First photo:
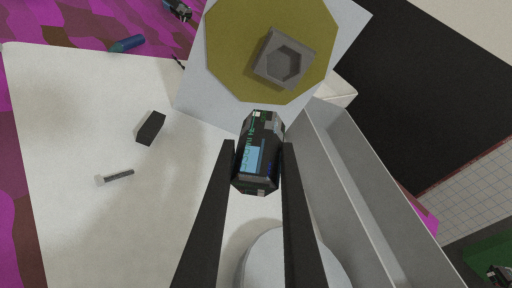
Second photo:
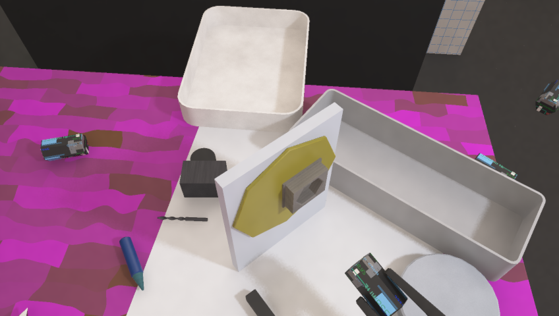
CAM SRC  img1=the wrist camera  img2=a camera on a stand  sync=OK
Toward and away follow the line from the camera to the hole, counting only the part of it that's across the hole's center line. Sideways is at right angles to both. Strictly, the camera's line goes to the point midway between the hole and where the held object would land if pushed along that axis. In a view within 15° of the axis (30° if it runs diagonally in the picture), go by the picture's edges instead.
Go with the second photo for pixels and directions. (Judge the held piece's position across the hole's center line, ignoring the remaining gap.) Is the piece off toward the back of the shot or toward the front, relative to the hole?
Toward the back
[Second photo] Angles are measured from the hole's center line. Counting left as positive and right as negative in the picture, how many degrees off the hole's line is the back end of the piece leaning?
6°
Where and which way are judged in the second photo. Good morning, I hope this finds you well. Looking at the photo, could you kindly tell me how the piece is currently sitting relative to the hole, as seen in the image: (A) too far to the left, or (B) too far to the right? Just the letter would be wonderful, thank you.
A
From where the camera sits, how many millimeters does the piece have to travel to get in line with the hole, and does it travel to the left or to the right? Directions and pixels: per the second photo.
13.7 mm, to the right
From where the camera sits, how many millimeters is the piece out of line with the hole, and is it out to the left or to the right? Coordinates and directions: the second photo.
13.7 mm, to the left
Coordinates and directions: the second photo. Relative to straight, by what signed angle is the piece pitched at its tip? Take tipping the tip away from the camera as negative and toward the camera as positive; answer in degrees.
+12°
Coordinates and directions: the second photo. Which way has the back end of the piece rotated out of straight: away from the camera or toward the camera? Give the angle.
Away from the camera, 12°
